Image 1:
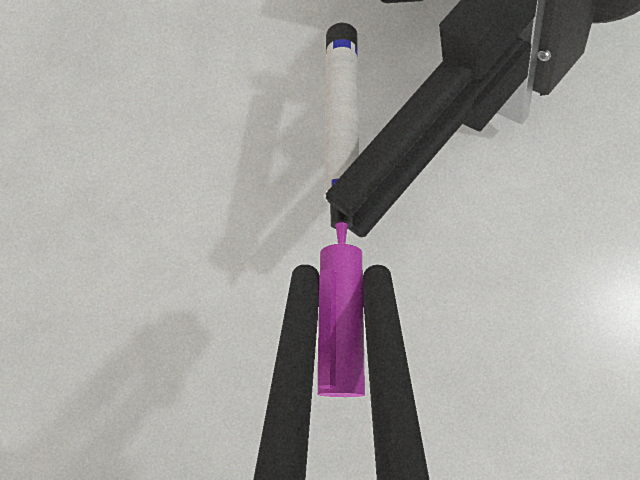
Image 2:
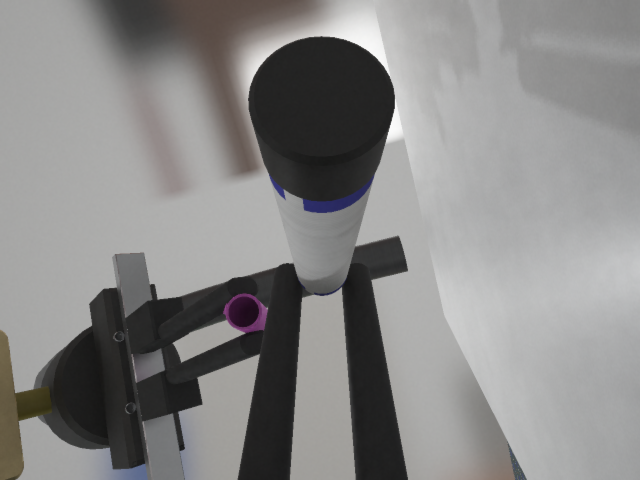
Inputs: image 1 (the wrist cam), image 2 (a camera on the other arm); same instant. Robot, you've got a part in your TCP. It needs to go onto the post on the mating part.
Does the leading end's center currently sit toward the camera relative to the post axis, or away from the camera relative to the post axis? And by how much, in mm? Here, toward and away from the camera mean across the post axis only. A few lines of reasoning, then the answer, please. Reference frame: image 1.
Leading end at (341, 251), post at (341, 244)
Gap along the axis ≈ 13.1 mm
Pushed straight on, it lands at (341, 209)
Its miss has a component of 34.9 px toward the camera
Scale that way ≈ 1.36 px/mm
Offset = 34.9 / 1.36 = 25.7 mm
Answer: 25.7 mm toward
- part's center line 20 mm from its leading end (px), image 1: (341, 323)
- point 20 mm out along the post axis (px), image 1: (341, 301)
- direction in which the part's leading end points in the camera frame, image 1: [0.02, -0.92, 0.40]
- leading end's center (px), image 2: (243, 311)
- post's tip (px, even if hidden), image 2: (322, 283)
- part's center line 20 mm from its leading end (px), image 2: (252, 318)
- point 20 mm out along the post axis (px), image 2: (322, 293)
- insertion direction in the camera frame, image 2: [-0.01, -0.27, -0.96]
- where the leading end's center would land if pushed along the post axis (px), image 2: (236, 306)
